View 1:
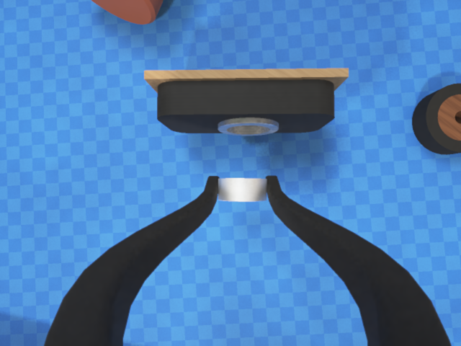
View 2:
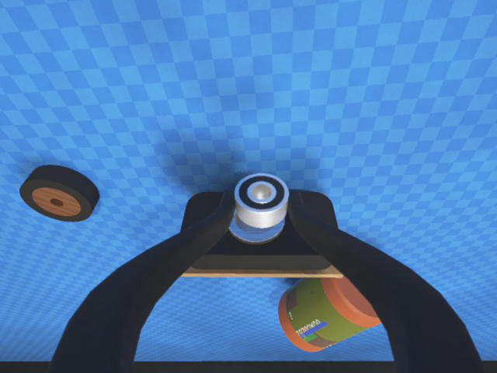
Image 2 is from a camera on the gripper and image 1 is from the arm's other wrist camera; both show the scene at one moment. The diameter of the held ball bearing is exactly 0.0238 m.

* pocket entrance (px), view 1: (248, 130)
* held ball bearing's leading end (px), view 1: (242, 178)
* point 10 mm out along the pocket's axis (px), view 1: (248, 148)
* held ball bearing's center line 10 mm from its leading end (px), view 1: (242, 199)
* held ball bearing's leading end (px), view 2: (261, 206)
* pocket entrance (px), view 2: (255, 216)
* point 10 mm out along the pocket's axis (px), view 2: (255, 205)
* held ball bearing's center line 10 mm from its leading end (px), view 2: (261, 192)
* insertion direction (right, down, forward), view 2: [0.02, 0.69, 0.72]
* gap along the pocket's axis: 27.2 mm
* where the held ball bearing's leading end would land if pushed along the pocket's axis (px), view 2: (261, 239)
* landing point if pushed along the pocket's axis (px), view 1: (242, 123)
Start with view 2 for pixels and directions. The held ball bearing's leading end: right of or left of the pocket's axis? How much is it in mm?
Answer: right, 2.9 mm
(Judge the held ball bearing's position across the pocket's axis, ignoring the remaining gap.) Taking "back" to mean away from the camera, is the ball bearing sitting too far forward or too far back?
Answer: too far forward
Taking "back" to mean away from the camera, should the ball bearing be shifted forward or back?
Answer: back
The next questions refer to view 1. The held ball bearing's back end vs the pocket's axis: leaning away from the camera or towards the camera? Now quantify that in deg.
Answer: towards, 0.2°
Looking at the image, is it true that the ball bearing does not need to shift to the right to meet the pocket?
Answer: No
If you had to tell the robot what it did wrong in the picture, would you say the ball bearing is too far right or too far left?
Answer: I'd say it's too far left.
